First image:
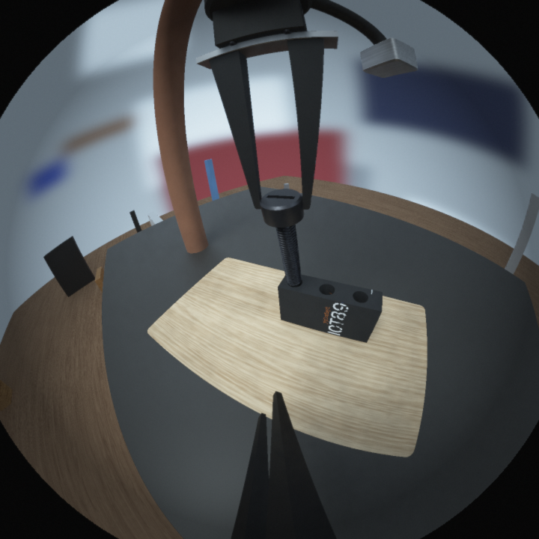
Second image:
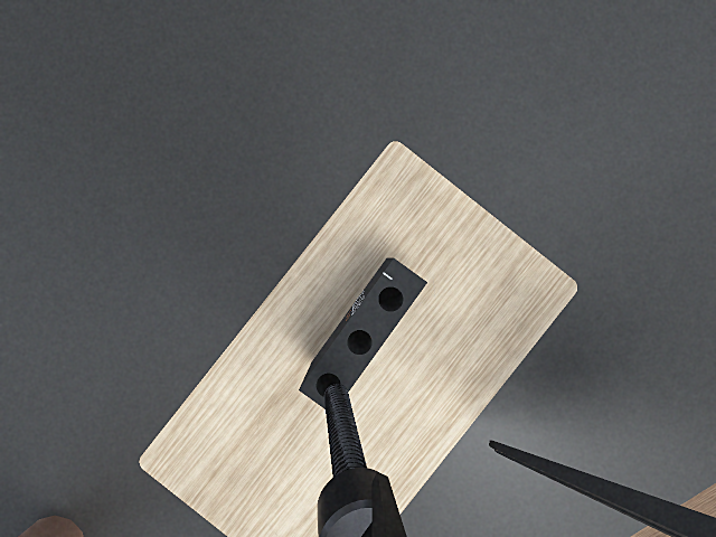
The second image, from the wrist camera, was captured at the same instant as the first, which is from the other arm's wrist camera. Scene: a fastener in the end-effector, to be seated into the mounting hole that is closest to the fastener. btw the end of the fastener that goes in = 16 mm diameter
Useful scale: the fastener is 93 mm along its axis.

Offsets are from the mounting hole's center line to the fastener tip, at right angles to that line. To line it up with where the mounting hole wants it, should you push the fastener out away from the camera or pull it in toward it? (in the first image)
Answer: Push out

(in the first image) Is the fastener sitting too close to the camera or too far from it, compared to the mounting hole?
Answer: Too close

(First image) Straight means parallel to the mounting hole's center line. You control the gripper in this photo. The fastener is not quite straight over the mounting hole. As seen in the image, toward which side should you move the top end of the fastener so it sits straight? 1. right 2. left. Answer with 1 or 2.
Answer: 1

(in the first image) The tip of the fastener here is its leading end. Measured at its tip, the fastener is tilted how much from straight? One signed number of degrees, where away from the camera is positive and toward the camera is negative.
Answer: +12°
